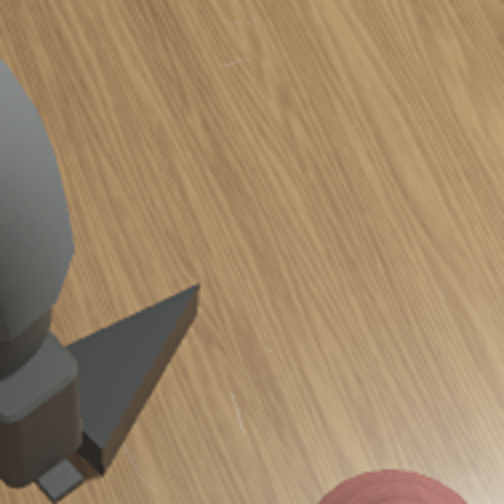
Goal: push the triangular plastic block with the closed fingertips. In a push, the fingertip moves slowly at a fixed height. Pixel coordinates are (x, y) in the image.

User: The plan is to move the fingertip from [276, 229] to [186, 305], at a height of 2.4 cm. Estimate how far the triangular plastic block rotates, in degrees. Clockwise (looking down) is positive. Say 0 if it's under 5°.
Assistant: 0
